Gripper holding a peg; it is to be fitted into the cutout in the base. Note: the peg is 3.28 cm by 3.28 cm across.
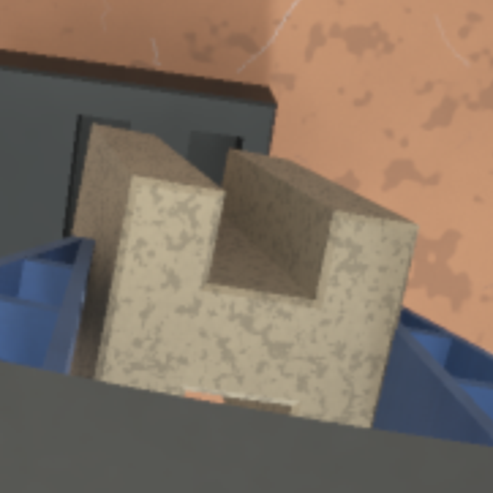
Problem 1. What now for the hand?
Swing the peg's rear end 7° to the left and 6° toward the bottom of the picture, pivoting on its leading end. Twist it 3° anticlockwise, as seen from its rear end. Move the peg 4.6 mm to the left and 6.2 mm toward the bottom of the picture. Then slide it straight in.
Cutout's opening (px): (149, 206)
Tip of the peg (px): (172, 239)
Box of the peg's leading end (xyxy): [61, 132, 282, 341]
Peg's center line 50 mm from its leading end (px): (225, 311)
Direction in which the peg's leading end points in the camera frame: [-0.12, -0.09, 0.99]
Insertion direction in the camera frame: [0.01, -0.19, 0.98]
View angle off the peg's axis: 13°
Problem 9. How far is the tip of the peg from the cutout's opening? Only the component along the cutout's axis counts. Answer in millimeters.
Hard to tell when looking along the axis: roughly 38 to 63 mm. A look from the side would help.
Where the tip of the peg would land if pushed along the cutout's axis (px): (172, 176)
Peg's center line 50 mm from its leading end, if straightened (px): (172, 352)
